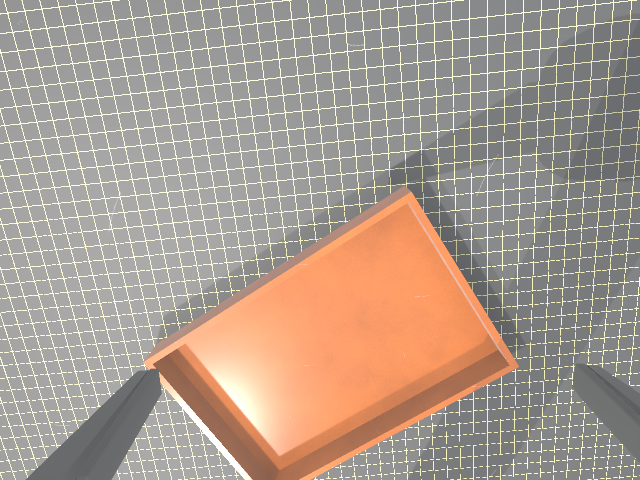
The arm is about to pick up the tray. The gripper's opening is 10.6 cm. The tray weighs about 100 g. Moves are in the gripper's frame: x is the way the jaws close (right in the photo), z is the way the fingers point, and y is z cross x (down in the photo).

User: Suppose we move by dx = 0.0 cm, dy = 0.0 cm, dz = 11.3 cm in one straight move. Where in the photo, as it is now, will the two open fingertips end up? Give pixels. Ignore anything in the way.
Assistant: (240, 251) and (449, 248)

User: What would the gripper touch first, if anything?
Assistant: Nothing
